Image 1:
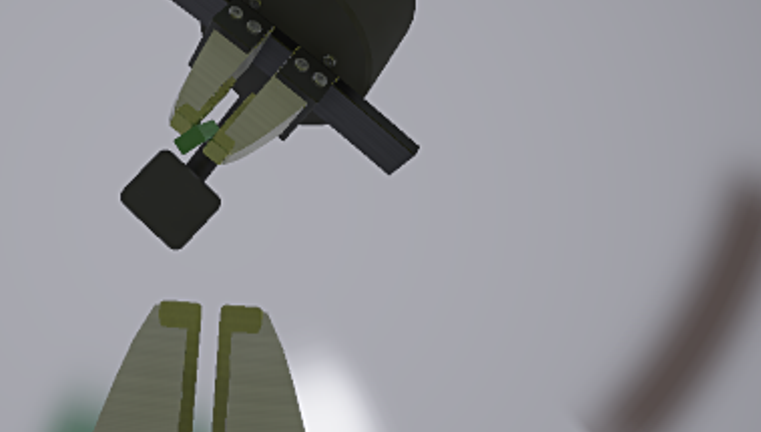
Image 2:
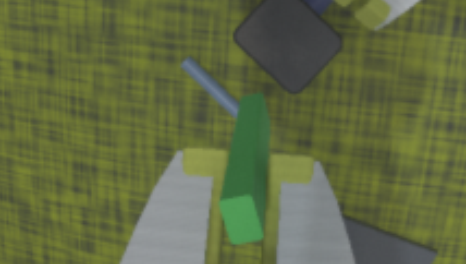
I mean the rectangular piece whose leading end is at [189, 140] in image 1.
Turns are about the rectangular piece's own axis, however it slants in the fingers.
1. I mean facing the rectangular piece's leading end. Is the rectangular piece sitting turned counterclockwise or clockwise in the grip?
Clockwise
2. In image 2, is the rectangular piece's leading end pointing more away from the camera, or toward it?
Away
